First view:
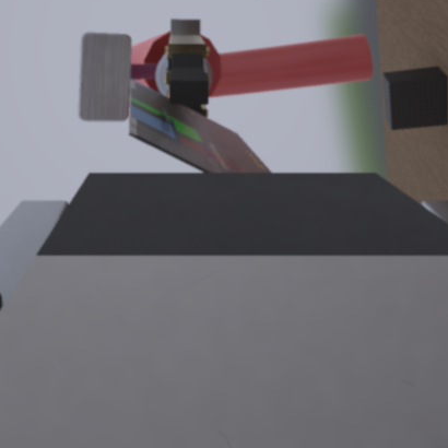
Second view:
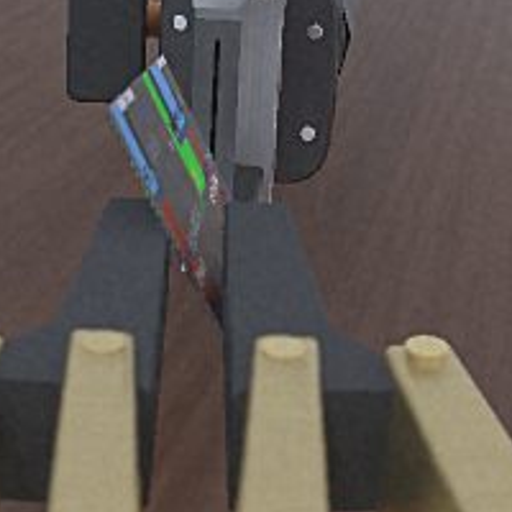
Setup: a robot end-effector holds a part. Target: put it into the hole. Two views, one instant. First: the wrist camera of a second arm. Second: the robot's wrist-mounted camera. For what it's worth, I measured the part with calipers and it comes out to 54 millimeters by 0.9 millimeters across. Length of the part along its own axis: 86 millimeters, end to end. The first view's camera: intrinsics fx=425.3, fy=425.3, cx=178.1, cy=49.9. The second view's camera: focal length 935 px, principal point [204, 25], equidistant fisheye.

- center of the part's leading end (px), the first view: [227, 182]
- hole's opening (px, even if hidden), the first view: [232, 196]
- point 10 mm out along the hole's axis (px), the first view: [227, 181]
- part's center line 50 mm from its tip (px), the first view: [196, 128]
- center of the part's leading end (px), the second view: [211, 159]
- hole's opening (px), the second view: [212, 149]
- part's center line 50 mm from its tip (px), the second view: [202, 213]
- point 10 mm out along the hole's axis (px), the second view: [212, 161]
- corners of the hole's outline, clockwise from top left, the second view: [214, 43], [220, 43], [210, 248], [204, 248]
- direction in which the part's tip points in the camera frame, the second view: [0.04, -0.05, 1.00]
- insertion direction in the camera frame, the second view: [0.00, -0.16, 0.99]
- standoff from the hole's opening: 9 mm
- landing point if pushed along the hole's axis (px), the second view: [211, 149]
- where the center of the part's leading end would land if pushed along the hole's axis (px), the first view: [232, 196]
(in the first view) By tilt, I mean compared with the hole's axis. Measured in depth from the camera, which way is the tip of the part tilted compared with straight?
Away from the camera
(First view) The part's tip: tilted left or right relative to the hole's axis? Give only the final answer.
right
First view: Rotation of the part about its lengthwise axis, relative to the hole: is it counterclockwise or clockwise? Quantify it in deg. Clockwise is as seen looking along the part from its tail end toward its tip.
counterclockwise, 28°
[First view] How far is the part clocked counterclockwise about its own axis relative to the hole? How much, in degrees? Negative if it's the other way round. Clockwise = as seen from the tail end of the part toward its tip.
28
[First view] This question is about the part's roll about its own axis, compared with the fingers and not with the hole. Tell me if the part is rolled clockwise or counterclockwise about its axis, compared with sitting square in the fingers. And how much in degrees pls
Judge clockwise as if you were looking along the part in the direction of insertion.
counterclockwise, 27°
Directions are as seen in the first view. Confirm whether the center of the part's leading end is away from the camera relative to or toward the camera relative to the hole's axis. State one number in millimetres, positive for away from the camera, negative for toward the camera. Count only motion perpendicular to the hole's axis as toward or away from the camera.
0
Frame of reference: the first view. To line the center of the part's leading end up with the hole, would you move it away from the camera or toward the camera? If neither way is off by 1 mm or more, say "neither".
neither
